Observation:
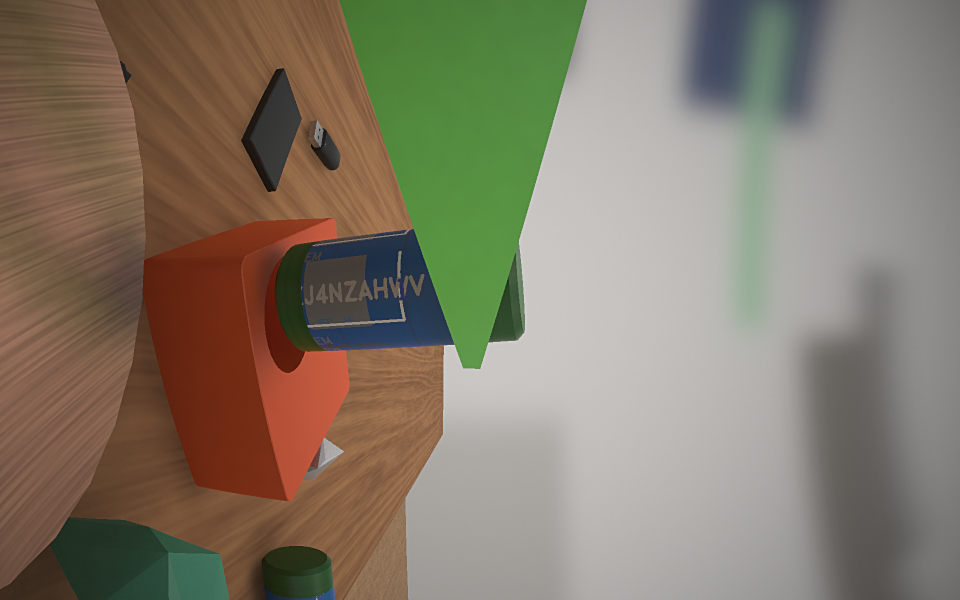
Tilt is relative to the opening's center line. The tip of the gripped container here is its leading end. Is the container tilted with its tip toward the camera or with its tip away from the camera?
It's tilted 8° with its tip away from the camera.

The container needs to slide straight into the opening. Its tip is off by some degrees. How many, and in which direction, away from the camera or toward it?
8 degrees, away from the camera.

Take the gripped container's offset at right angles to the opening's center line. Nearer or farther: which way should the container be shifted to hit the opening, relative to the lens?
Farther

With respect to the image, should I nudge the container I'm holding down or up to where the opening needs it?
down

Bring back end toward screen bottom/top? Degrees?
Toward screen bottom, 5°

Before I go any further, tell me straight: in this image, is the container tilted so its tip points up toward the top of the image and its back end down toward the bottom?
No

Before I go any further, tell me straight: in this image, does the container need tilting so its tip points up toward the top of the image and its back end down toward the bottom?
Yes
